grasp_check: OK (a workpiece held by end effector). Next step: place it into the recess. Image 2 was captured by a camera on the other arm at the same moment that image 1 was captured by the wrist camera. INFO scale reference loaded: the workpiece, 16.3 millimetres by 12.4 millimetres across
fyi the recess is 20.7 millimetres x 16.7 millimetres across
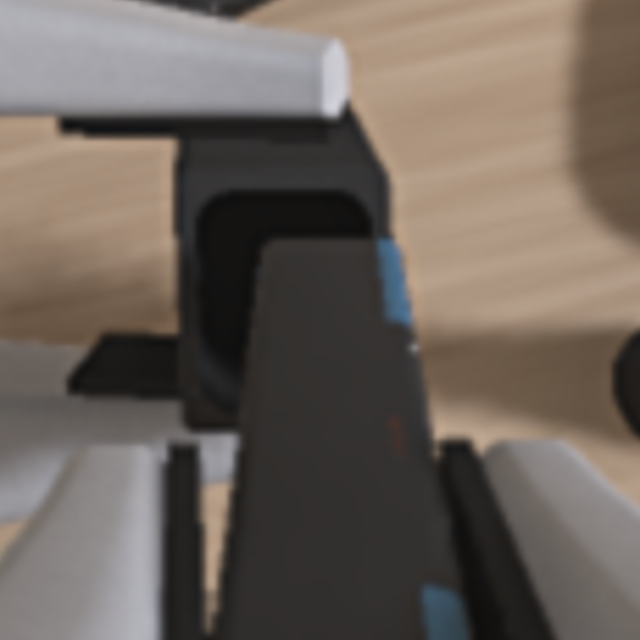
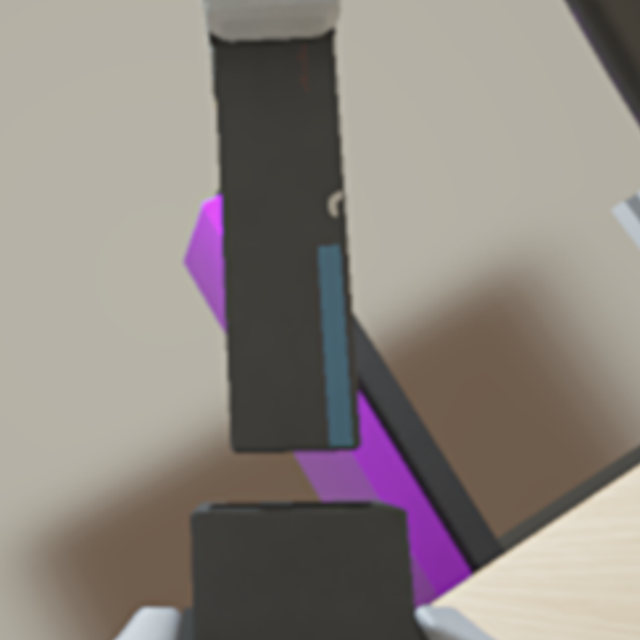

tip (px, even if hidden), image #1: (335, 329)
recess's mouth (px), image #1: (286, 301)
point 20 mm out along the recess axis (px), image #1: (298, 370)
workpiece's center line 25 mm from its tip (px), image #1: (337, 428)
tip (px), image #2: (293, 449)
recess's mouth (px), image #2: (292, 505)
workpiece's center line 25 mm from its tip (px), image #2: (283, 261)
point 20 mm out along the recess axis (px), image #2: (284, 345)
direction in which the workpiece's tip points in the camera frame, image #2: [0.03, 0.99, -0.15]
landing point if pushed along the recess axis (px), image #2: (296, 503)
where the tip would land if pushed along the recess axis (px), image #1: (329, 308)
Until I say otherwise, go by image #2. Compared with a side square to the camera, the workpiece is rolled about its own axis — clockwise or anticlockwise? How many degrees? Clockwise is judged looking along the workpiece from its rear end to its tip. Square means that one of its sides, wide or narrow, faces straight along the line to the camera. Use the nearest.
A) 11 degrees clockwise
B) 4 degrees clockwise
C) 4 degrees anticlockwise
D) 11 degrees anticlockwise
C
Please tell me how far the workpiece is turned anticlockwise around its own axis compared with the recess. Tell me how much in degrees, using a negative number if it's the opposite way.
0
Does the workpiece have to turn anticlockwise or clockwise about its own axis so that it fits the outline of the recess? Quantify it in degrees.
0 degrees
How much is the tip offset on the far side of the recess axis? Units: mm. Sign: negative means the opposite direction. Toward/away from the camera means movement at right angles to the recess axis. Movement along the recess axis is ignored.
4.0
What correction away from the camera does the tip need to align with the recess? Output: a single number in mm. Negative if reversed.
-4.0
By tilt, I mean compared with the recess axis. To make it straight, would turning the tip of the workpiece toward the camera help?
Yes
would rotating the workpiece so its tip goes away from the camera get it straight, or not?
no
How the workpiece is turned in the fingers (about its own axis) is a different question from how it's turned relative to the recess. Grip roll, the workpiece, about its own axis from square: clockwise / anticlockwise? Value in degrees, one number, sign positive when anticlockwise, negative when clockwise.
0
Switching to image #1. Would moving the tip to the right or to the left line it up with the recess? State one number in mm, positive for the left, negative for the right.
3.8
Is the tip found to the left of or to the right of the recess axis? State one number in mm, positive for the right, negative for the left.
3.8
